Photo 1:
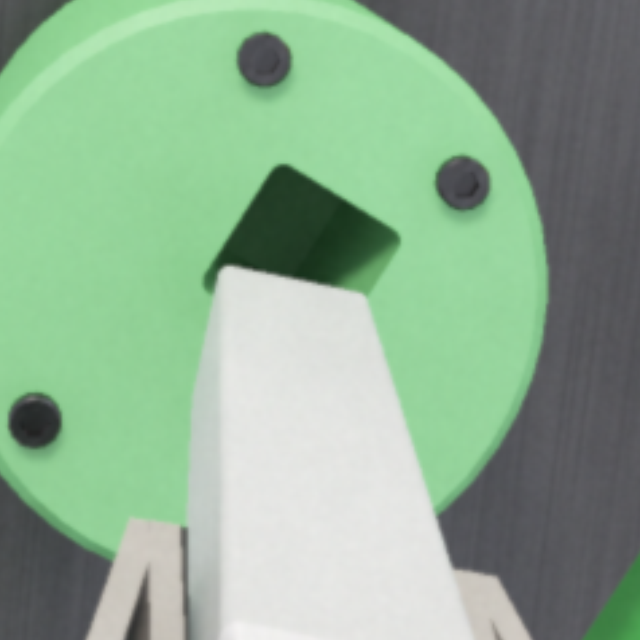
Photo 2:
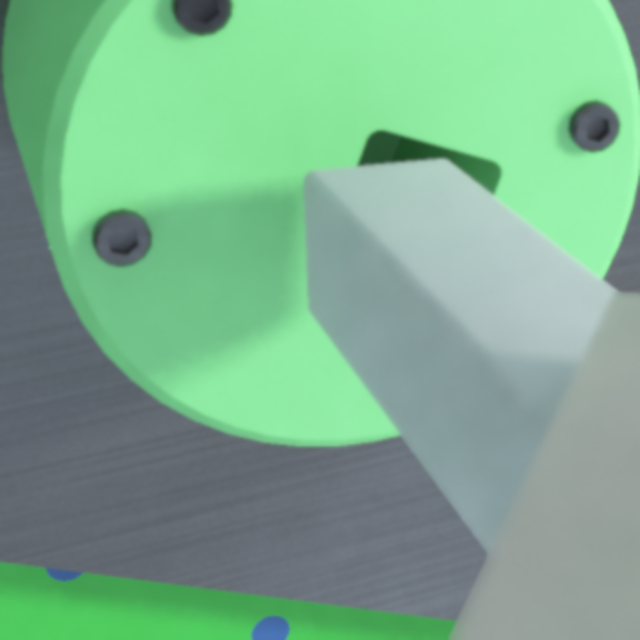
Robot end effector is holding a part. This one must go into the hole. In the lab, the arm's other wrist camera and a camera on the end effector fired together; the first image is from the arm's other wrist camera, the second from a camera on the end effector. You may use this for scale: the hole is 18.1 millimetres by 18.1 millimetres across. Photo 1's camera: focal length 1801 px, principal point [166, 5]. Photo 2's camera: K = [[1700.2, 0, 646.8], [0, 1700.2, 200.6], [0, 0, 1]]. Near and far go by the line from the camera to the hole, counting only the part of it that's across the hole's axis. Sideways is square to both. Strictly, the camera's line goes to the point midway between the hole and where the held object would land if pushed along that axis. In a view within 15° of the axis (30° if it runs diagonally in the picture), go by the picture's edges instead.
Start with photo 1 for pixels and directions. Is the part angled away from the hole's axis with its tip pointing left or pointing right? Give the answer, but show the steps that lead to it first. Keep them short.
Tip at [279, 349]
50 mm back along its center line: [299, 521]
If it were straight, that would be at [350, 525]
The difference has a component of 44.6 px left
At about 11.79 px/mm, that's 44.6 / 11.79 = 3.8 mm
Its rear end leans asin(3.8 / 50) = 4° that way, so its tip points right
So: Right

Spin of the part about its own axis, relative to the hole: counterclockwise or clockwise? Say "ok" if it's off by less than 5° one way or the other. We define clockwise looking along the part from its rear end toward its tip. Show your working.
Across its tip, its midline runs from [214, 336] to [343, 362]
Matched to the hole, that would run from [223, 314] to [334, 384]
So it's rolled about 21° counterclockwise
So: Counterclockwise

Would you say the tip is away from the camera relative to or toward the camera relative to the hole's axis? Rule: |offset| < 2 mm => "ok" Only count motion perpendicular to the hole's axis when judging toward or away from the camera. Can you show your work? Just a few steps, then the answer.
Photo 1: tip at [279, 349], hole at [301, 261]
Photo 2: tip at [377, 235], hole at [414, 214]
Let g be the gap along the axis, d the offset away from photo 1's camera, and s the offset to the right in photo 1
s ≈ -6.7 mm
In photo 1 it looks 7.4 mm out along the axis: 0.28 g + 0.96 d + 0.05 s = 7.4
In photo 2 it looks -0.9 mm out along the axis: 0.45 g - 0.02 d + 0.89 s = -0.9
Solving: g = 11.5 mm, d = 4.7 mm
So: Away

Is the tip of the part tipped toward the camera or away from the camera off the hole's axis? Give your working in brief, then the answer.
Tip at [279, 349]
50 mm back along its center line: [299, 521]
If it were straight, that would be at [350, 525]
The difference has a component of 25.2 px toward the camera
At about 11.25 px/mm, that's 25.2 / 11.25 = 2.2 mm
Its rear end leans asin(2.2 / 50) = 3° that way, so its tip points away from the camera
So: Away

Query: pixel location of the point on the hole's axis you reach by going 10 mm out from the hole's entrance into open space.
[313, 283]

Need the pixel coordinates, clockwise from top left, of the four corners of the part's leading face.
[228, 273], [357, 300], [329, 425], [201, 398]

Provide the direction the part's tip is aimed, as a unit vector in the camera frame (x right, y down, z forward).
[0.03, -0.10, 0.99]

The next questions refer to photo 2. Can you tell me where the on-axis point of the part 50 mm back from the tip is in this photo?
[531, 390]

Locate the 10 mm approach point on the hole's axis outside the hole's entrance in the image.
[439, 243]

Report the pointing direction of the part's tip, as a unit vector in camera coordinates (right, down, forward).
[-0.41, -0.25, 0.88]

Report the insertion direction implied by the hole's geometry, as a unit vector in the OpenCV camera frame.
[-0.41, -0.34, 0.85]

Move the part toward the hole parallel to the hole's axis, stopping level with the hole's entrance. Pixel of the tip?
[351, 200]

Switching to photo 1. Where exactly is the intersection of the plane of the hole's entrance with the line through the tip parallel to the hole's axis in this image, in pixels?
[267, 320]
